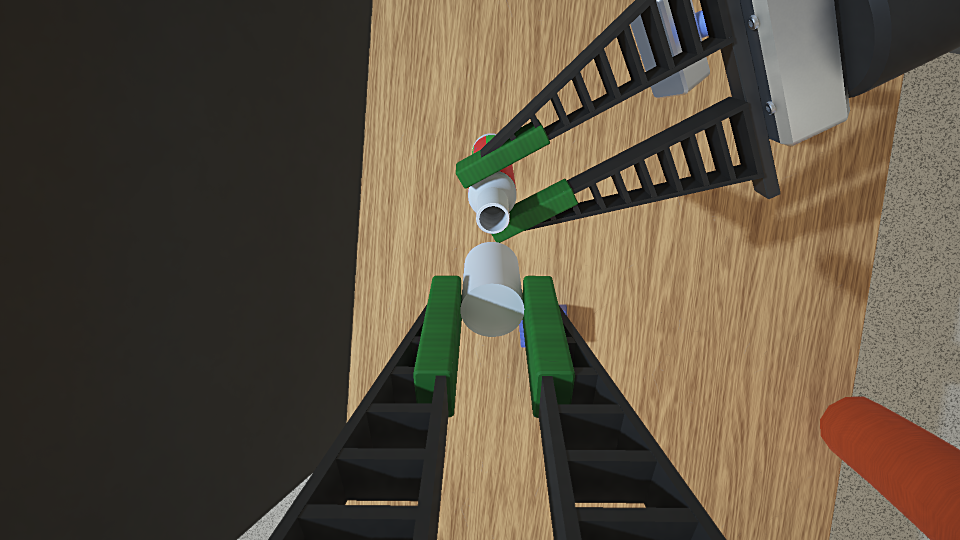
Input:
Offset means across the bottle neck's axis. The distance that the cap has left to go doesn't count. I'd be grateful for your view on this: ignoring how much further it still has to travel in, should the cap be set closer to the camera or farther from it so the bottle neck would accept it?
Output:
closer

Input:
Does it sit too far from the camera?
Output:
Yes.

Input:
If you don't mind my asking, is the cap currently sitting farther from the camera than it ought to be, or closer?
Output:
farther

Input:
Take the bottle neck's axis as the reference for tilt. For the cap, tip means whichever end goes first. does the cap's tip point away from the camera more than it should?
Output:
yes

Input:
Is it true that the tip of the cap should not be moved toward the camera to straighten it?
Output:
No

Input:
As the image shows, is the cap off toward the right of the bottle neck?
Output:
No
